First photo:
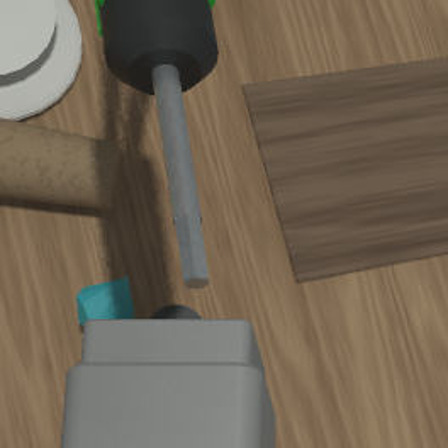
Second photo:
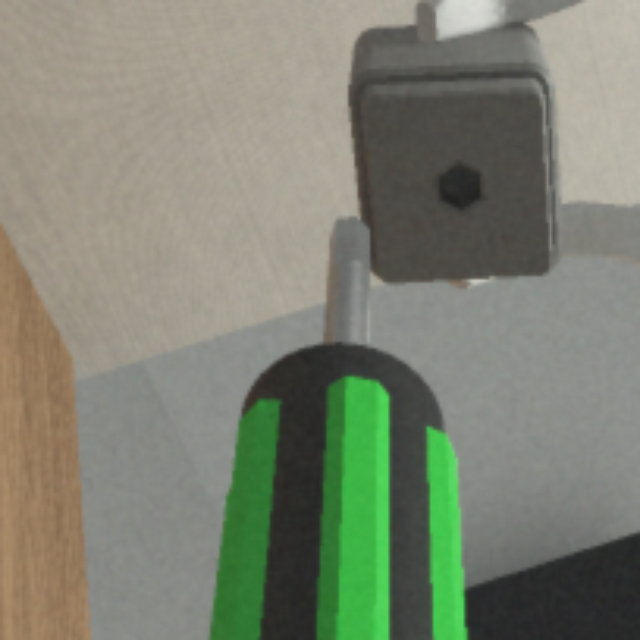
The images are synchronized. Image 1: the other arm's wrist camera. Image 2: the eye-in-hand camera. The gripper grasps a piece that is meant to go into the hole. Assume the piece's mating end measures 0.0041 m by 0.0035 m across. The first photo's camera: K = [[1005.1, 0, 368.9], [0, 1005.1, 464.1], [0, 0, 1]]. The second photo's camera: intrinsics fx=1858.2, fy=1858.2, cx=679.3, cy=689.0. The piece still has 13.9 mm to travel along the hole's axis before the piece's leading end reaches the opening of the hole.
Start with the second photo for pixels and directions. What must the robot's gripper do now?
Swing the piece's rear end 10° toward the top of the picture, pivoting on its tip. Roll it 24° counterclockwise, as seen from its rear end. Shift the piece 11.3 mm right and 0.6 mm toward the top of the picture. Then guide it straight in.
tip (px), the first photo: (196, 283)
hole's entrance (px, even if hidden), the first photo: (180, 347)
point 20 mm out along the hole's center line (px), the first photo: (187, 205)
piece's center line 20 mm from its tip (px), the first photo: (178, 160)
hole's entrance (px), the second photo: (460, 188)
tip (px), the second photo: (350, 232)
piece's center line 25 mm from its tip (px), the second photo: (345, 356)
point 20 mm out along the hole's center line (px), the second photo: (465, 238)
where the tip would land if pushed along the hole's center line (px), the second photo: (353, 198)
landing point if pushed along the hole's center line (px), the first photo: (192, 376)

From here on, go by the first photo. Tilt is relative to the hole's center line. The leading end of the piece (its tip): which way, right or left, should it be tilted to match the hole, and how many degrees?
Left, 10°

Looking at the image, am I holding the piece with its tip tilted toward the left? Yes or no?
No
